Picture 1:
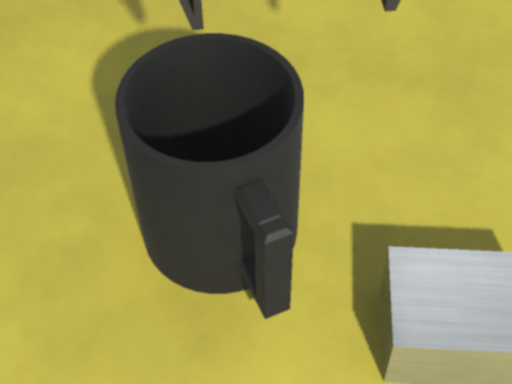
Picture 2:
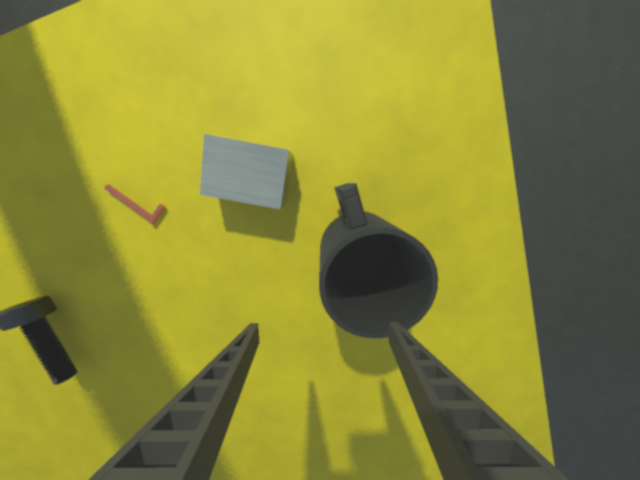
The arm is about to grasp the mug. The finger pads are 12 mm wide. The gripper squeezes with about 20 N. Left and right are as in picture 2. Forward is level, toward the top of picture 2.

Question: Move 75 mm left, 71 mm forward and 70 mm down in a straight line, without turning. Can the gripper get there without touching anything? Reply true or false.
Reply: false
